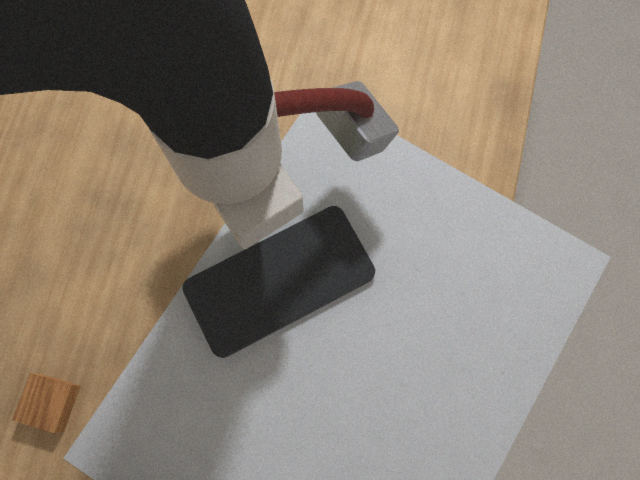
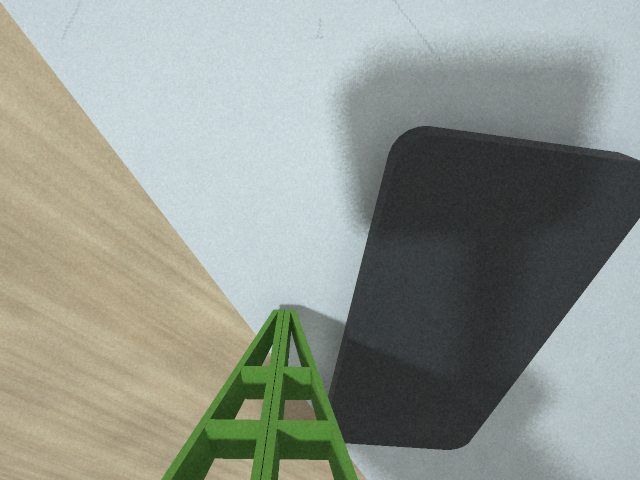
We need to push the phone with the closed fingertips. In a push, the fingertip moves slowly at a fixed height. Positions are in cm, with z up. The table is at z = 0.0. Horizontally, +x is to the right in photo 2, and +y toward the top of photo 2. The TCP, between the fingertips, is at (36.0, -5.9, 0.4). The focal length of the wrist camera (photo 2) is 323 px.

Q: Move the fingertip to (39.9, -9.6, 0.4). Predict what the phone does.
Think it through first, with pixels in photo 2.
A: The push goes from (285, 319) to (385, 383).
In photo 2, it goes mostly right.
The center of mass is at (439, 338).
The push's line passes below the center of mass.
Pushing right, below the center of mass, turns it counterclockwise.
Answer: It slides, and turns counterclockwise by about 20° (seen from above).

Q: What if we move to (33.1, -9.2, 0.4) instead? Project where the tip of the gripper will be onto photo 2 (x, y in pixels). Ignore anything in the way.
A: (215, 377)

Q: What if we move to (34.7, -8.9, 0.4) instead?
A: (256, 372)

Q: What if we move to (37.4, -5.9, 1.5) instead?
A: (324, 343)
